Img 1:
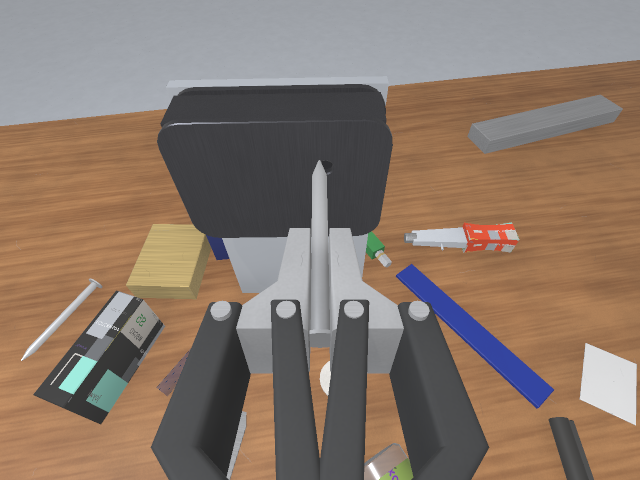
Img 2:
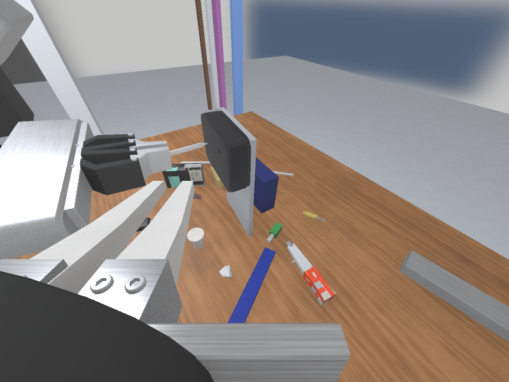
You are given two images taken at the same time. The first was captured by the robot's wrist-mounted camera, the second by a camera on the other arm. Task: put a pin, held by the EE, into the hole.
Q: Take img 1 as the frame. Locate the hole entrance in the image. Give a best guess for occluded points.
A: (325, 167)
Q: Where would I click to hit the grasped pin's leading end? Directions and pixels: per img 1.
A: (319, 160)
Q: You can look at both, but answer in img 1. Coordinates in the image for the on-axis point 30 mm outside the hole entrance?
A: (326, 219)
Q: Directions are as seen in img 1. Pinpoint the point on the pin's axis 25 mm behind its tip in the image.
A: (319, 211)
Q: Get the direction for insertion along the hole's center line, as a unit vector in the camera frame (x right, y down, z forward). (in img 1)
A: [0.00, -0.78, 0.62]
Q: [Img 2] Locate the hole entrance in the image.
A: (219, 152)
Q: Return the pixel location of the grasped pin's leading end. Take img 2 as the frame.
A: (207, 143)
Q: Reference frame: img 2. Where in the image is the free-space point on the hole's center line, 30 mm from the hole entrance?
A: (193, 158)
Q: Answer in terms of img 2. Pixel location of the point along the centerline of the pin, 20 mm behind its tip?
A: (189, 148)
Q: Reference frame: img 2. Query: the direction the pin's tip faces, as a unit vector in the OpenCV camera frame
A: [0.89, -0.34, 0.31]
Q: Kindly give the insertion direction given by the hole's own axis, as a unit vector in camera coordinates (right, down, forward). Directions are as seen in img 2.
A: [0.89, -0.29, 0.36]
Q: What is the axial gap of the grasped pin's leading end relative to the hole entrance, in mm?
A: 11.6
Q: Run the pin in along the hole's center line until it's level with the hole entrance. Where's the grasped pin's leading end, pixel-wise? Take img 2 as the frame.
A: (217, 141)
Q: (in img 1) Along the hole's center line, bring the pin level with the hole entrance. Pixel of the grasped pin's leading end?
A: (319, 142)
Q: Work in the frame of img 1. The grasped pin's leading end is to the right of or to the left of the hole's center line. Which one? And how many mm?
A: 2.4 mm left
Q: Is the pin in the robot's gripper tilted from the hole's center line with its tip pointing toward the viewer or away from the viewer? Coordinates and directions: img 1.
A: toward
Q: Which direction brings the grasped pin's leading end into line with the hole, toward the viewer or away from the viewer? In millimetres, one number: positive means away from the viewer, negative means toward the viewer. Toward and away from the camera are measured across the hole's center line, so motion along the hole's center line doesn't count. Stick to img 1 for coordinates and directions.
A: 13.2
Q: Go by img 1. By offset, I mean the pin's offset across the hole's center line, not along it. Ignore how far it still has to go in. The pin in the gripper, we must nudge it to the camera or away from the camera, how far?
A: Away from the camera, 13.2 mm.
